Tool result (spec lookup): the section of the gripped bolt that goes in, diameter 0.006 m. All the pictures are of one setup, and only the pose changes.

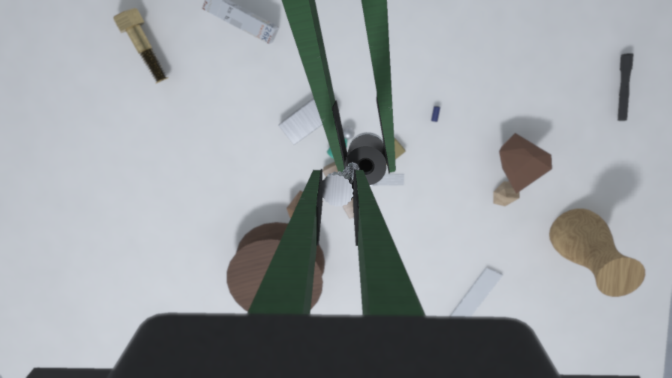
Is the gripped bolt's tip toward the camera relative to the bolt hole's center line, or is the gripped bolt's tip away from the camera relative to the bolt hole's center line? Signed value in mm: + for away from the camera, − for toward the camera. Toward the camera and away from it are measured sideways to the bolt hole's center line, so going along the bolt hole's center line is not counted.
1.6
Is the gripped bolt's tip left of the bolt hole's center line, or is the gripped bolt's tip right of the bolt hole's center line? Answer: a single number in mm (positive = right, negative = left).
-5.8
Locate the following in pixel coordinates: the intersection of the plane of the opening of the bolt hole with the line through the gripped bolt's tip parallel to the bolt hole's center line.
(353, 167)
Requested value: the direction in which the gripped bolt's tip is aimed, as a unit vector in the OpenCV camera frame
[0.26, -0.36, 0.89]

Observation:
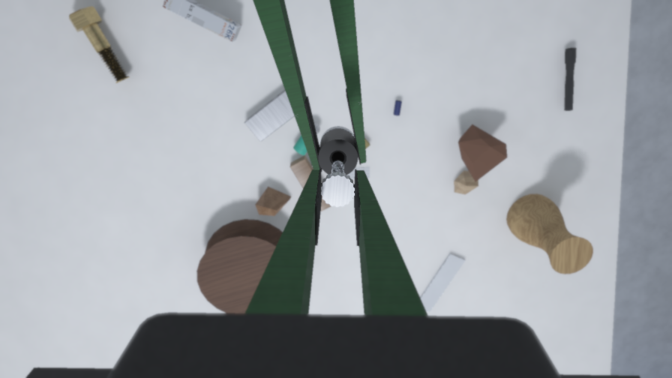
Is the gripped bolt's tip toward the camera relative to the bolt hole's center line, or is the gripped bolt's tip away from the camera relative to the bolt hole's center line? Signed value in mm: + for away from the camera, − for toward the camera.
0.0
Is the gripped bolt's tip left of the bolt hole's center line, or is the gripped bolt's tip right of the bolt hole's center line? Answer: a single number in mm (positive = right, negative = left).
0.0
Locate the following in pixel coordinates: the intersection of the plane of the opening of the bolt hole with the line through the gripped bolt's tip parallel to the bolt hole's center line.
(338, 158)
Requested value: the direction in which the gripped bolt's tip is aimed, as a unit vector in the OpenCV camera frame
[0.01, -0.40, 0.92]

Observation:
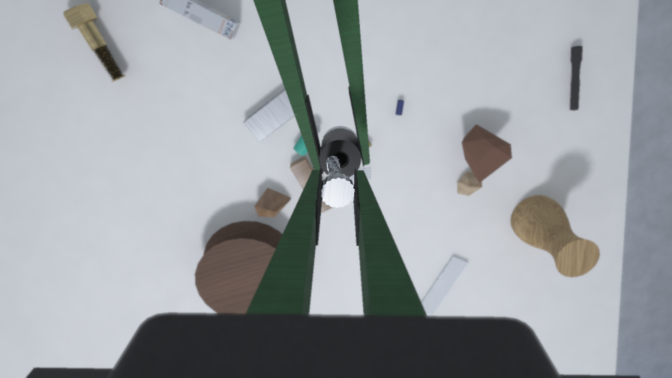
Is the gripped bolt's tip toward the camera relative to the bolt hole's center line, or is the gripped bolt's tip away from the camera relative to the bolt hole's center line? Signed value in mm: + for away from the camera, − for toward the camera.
0.2
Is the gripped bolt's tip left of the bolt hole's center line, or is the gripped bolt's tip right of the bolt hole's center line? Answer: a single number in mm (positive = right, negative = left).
-3.6
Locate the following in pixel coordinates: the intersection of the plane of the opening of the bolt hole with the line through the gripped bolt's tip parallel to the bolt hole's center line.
(332, 160)
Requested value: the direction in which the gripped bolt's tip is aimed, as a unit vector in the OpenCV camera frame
[-0.08, -0.50, 0.86]

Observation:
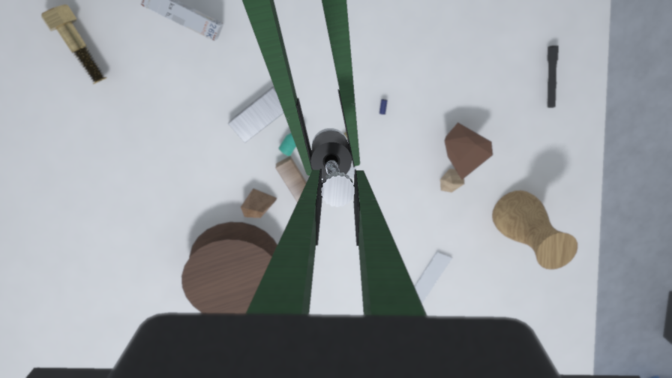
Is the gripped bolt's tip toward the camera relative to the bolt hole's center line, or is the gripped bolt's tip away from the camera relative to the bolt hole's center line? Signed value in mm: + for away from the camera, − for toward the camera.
0.2
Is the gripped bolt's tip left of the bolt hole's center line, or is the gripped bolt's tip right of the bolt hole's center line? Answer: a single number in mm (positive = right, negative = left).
-0.1
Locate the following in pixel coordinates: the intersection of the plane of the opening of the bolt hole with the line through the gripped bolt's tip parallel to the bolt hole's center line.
(331, 161)
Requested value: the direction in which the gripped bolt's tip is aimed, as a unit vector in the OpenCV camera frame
[-0.10, -0.41, 0.91]

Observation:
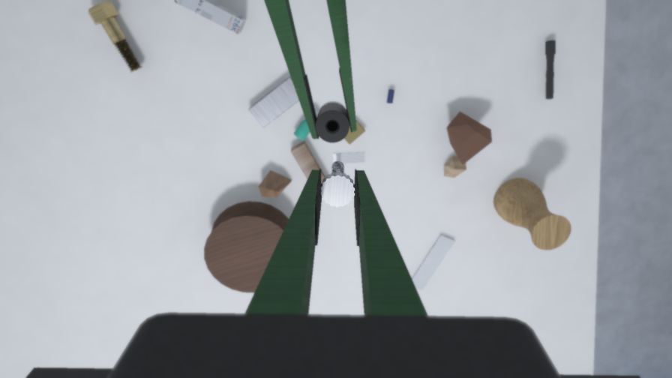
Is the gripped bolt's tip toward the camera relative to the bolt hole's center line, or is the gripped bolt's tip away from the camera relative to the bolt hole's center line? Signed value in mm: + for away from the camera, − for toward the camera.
4.4
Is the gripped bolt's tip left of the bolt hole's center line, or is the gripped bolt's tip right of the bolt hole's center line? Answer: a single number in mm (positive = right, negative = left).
3.7
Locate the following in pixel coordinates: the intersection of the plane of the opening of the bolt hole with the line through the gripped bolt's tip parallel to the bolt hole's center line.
(338, 134)
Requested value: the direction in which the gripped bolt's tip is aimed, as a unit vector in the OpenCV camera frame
[0.01, -0.40, 0.92]

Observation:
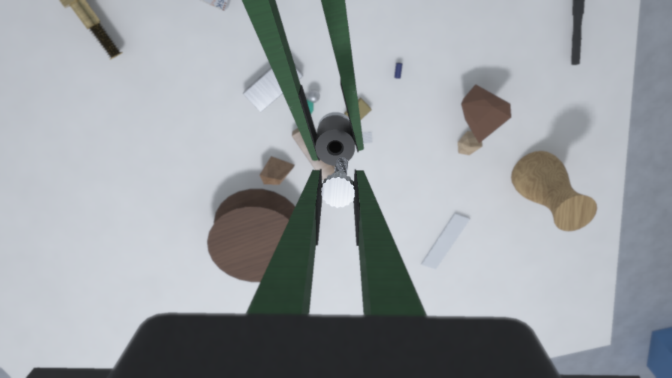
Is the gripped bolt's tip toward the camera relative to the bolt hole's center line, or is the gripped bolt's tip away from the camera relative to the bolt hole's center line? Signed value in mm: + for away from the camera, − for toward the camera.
1.5
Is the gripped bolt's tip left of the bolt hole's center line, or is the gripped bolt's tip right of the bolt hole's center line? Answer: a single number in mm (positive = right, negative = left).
3.4
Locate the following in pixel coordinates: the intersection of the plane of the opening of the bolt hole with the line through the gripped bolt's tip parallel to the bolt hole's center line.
(342, 150)
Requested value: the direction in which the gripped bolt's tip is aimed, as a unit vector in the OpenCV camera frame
[0.07, -0.47, 0.88]

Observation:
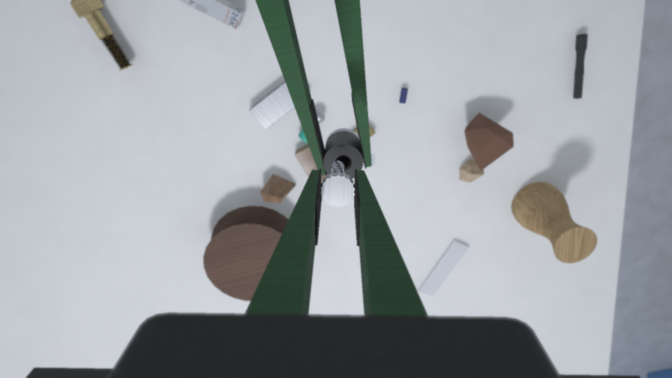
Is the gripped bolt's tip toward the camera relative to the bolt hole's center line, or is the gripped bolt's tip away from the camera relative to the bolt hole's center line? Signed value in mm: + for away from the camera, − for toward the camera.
-2.5
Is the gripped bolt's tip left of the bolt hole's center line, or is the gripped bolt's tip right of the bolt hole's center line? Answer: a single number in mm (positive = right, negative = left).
-2.6
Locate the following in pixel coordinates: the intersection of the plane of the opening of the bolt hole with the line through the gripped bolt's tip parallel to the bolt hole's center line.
(338, 158)
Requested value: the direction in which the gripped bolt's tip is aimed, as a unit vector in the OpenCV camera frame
[0.01, -0.40, 0.92]

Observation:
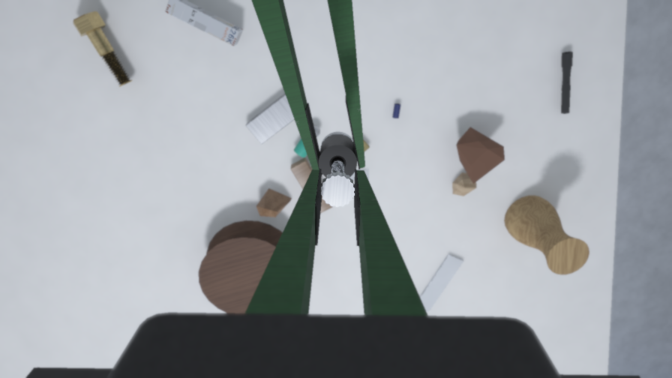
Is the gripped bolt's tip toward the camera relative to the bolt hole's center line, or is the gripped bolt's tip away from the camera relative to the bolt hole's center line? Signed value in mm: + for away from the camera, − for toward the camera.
-4.7
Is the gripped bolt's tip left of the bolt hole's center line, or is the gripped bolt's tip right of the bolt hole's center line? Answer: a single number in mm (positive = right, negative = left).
0.1
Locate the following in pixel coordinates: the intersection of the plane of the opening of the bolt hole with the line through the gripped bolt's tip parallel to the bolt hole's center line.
(338, 154)
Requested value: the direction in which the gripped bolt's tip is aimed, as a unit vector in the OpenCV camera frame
[0.01, -0.40, 0.92]
